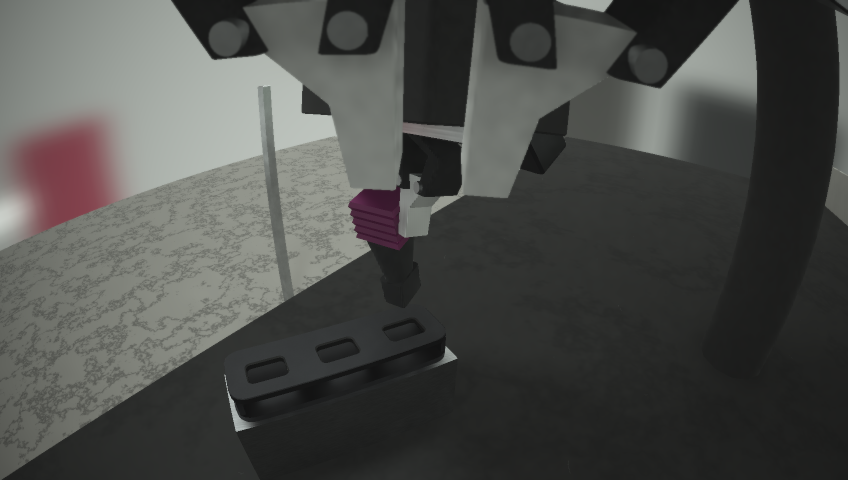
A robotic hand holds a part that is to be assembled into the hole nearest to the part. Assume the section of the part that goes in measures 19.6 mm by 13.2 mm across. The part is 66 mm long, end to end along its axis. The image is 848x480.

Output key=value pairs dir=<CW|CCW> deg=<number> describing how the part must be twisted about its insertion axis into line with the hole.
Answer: dir=CW deg=31
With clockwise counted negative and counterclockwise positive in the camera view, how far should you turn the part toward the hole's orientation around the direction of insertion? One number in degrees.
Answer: -31°
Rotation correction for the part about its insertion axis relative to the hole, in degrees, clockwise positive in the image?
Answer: +31
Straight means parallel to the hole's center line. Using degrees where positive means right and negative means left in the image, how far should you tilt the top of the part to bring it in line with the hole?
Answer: 7°
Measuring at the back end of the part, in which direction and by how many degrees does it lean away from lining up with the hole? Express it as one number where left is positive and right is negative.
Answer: +7°
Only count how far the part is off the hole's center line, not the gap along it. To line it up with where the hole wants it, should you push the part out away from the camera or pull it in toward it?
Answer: Pull in
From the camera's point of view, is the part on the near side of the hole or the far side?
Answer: The far side.
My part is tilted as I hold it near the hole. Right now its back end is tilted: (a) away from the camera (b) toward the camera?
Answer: b
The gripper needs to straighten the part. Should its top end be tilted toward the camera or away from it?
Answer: away
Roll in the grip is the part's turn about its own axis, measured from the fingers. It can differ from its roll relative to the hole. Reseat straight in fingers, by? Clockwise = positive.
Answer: +29°
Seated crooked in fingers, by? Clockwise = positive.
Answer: -29°
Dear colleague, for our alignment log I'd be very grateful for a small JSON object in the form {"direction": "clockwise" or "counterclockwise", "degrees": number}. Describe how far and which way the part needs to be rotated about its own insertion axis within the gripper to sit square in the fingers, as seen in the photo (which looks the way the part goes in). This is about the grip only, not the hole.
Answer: {"direction": "clockwise", "degrees": 29}
